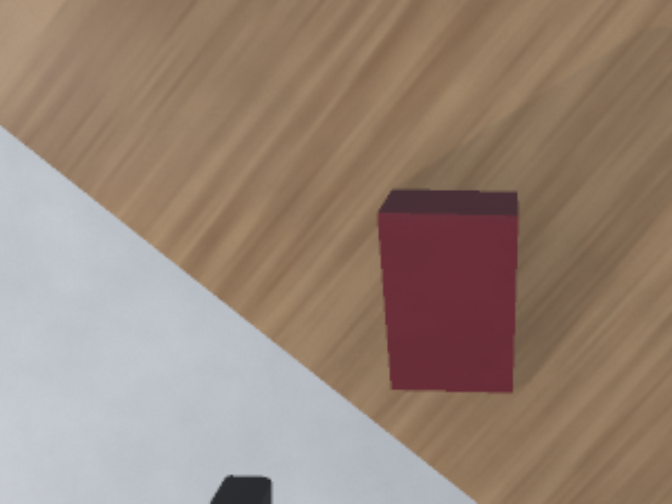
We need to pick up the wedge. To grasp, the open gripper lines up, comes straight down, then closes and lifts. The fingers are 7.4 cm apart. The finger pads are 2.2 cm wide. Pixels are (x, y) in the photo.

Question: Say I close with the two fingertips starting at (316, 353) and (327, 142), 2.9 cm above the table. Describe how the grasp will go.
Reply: The fingers miss it, and close on air.
